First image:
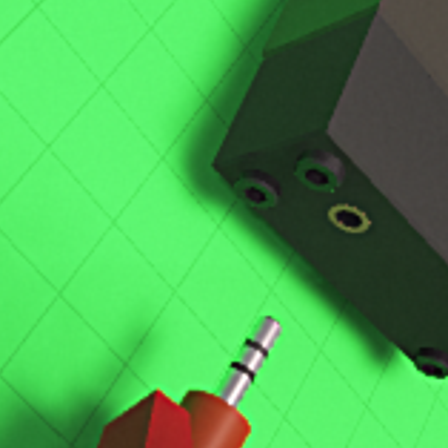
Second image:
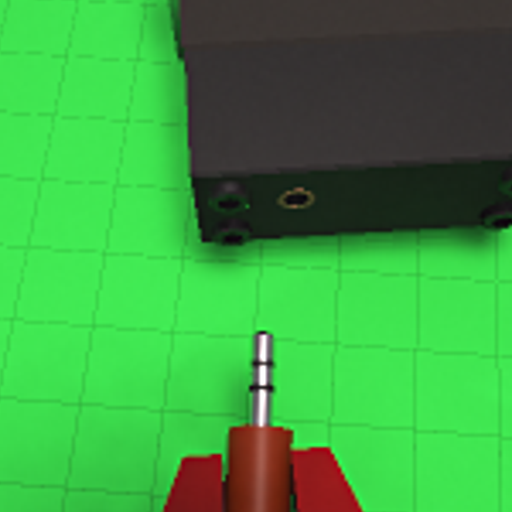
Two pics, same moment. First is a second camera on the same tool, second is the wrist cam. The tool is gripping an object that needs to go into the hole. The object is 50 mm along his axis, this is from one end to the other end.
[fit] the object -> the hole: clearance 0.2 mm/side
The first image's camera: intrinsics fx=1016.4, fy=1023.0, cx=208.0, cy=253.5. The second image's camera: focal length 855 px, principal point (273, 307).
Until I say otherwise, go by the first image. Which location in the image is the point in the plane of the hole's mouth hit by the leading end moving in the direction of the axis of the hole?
(327, 187)
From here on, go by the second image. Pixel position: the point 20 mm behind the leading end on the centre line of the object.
(259, 473)
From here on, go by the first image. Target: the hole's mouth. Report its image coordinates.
(348, 218)
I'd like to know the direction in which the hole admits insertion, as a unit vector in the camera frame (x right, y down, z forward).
[0.37, -0.79, 0.50]
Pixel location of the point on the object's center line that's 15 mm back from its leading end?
(214, 419)
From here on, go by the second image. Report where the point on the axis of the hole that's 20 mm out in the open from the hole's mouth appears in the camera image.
(307, 318)
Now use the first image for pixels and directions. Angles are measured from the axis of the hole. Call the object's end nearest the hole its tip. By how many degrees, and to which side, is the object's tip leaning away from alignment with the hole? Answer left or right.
8 degrees, right
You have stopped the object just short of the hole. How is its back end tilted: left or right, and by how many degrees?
Left, 8°
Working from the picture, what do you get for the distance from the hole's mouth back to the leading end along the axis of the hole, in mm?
22.4 mm
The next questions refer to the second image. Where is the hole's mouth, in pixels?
(296, 199)
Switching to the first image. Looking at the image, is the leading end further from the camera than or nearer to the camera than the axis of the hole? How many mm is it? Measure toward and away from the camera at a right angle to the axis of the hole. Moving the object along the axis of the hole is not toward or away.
nearer, 5.2 mm
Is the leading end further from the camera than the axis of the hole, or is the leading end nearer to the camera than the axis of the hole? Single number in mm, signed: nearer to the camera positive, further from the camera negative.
5.2
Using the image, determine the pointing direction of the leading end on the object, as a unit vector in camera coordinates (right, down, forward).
[0.49, -0.74, 0.47]
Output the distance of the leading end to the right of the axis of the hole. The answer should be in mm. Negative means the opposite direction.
-4.4
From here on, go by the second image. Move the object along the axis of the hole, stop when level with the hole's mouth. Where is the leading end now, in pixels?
(253, 197)
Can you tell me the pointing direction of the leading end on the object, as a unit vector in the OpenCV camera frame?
[0.03, -0.96, 0.28]
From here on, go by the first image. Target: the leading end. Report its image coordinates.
(272, 322)
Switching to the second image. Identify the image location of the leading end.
(263, 333)
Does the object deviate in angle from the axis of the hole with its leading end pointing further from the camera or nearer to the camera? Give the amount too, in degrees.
nearer, 5 deg
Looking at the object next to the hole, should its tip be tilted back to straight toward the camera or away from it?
Its tip should be tilted back away from the camera.
